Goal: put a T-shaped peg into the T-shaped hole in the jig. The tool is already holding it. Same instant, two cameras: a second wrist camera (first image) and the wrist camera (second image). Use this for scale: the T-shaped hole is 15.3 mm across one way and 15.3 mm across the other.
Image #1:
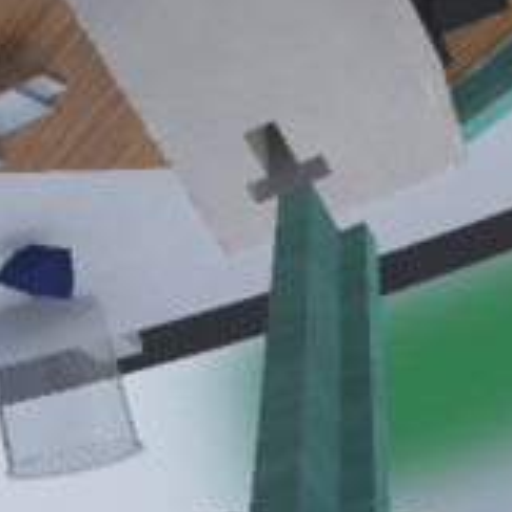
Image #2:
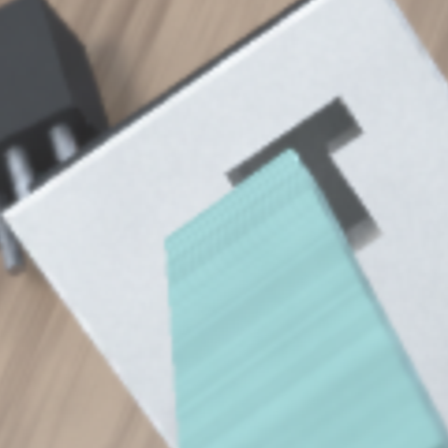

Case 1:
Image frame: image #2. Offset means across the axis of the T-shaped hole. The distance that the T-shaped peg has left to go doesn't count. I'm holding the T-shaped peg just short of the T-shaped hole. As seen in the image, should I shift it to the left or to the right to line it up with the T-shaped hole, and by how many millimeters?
To the right, 5.2 mm
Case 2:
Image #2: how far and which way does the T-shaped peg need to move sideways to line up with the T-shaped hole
5.2 mm right
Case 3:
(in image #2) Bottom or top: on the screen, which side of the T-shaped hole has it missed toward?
bottom
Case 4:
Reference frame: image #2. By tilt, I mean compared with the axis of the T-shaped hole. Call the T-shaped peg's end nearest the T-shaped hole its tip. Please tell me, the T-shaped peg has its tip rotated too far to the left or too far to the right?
Too far to the left.
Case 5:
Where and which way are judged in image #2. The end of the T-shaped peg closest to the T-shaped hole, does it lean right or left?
It leans left.
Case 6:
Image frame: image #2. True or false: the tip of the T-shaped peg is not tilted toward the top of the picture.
False
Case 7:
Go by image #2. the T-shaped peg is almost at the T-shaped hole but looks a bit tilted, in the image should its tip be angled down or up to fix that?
its tip should be angled down.
